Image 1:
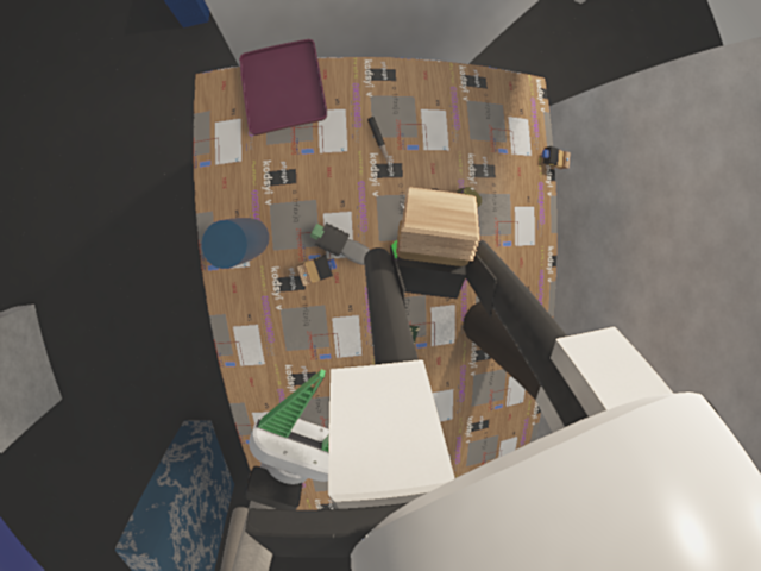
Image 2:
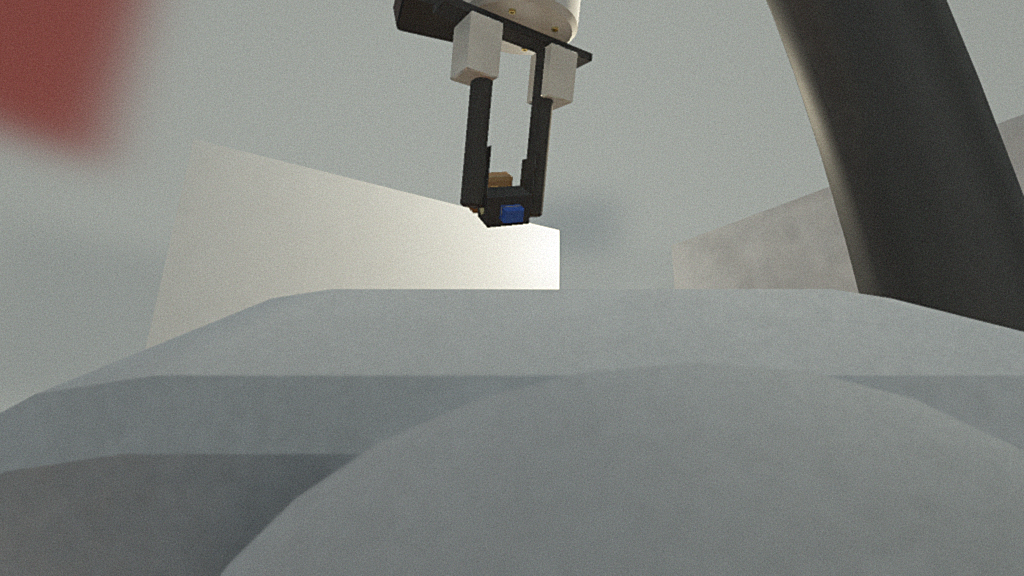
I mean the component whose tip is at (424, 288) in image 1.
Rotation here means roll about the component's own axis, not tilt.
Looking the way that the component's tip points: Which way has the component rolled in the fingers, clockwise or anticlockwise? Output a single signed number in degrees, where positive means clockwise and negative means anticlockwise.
14
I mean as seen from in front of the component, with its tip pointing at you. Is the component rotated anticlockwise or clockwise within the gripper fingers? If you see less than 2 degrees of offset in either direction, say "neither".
anticlockwise
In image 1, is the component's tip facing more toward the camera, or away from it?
away
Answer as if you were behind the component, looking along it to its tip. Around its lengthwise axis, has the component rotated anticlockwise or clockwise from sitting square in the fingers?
clockwise
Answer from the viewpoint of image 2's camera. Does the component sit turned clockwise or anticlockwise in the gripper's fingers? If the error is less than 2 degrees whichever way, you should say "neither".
anticlockwise
